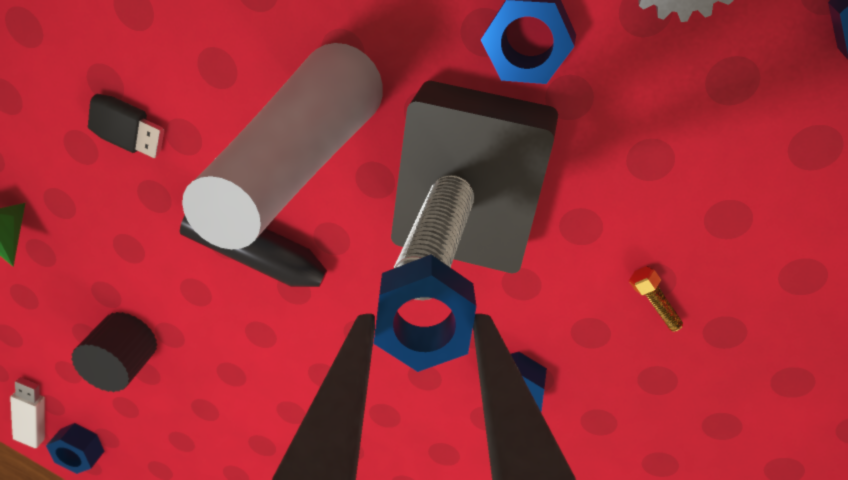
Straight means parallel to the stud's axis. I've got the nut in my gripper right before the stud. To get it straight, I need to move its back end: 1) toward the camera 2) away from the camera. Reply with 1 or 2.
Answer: 2
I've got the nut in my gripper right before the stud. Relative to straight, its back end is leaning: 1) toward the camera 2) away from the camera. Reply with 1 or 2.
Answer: 1
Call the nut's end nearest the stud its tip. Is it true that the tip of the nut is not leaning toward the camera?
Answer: Yes
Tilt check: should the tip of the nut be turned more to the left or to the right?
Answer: right
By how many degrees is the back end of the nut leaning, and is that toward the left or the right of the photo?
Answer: 9°, toward the right.
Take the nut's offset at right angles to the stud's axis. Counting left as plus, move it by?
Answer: 4.0 mm
